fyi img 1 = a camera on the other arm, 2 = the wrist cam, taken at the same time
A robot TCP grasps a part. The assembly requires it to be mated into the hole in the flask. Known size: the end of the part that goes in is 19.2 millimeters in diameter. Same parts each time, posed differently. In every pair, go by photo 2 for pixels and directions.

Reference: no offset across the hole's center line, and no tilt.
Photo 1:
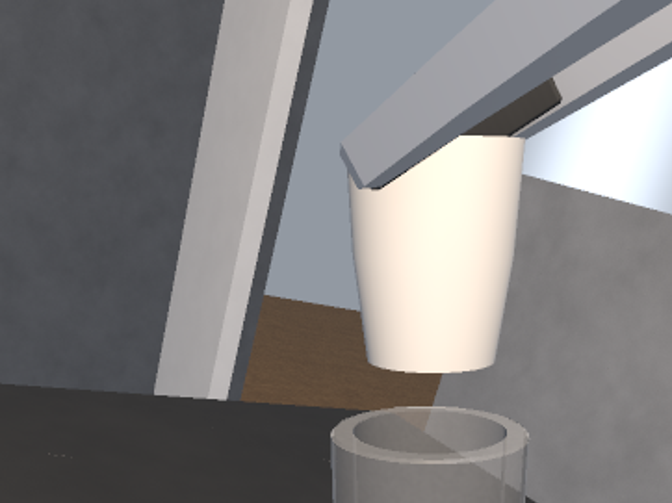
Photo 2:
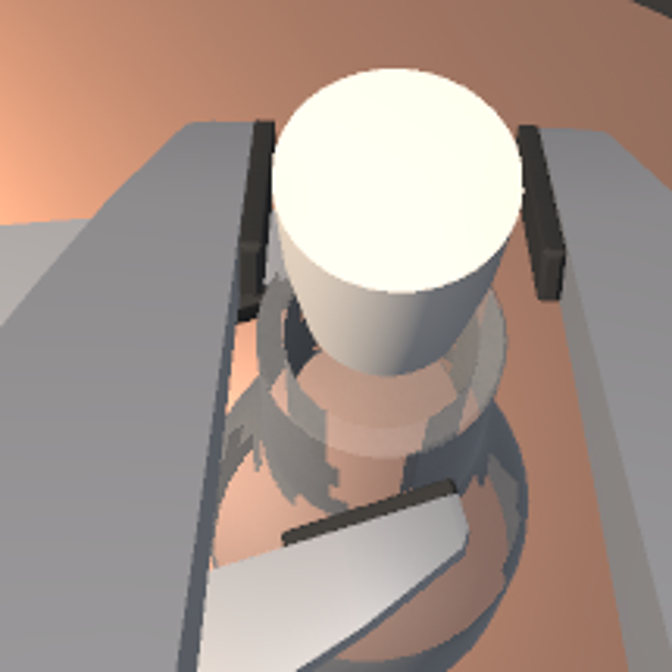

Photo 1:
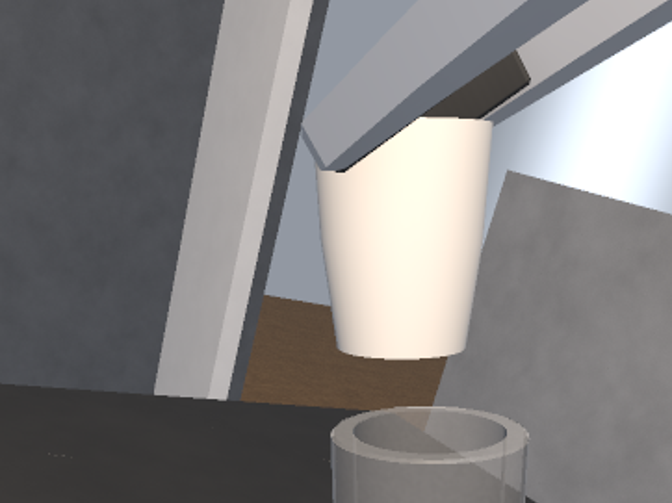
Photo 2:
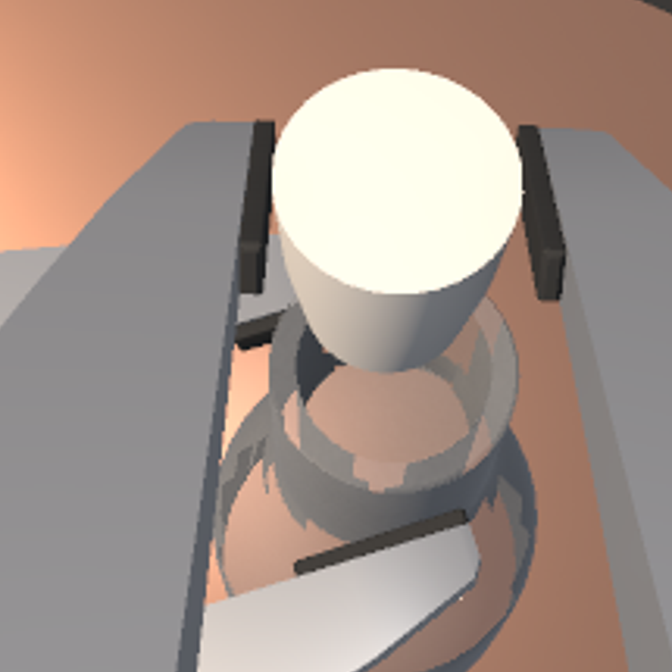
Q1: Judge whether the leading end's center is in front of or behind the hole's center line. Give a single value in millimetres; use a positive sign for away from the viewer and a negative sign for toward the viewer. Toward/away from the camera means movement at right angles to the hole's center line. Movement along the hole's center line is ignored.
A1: 3
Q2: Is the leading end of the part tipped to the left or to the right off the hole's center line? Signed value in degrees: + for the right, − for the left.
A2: 0
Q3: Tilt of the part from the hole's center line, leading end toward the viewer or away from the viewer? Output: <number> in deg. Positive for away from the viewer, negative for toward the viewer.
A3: 0
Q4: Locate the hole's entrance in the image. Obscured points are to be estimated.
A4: (394, 366)
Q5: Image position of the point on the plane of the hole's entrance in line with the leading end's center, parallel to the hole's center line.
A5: (381, 333)

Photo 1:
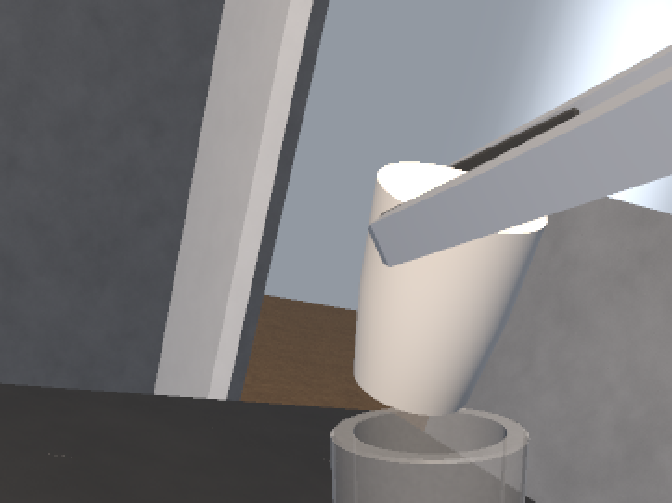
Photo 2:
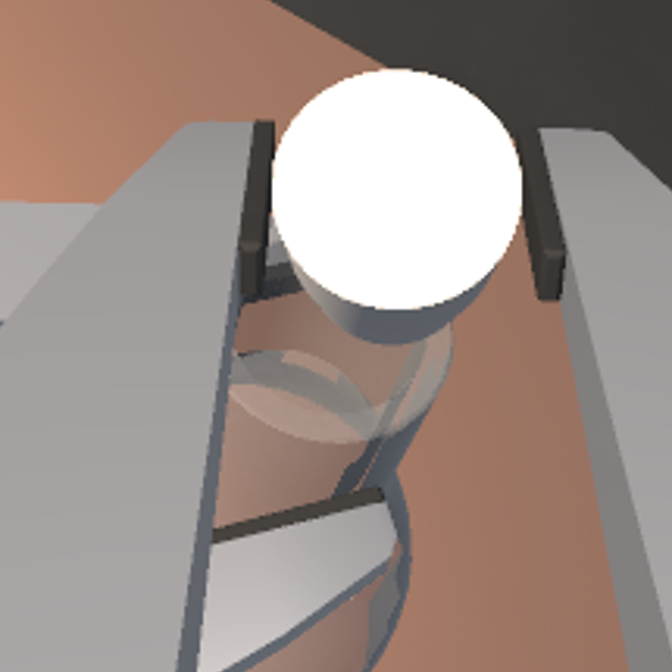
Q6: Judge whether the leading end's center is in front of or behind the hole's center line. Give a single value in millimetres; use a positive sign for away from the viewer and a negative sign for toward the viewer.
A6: 5
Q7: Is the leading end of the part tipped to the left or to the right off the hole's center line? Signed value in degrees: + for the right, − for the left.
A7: 5
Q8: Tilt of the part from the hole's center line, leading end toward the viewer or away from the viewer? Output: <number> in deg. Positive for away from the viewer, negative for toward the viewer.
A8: 20
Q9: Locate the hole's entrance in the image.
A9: (328, 319)
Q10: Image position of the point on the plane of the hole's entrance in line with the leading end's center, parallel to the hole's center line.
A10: (380, 290)
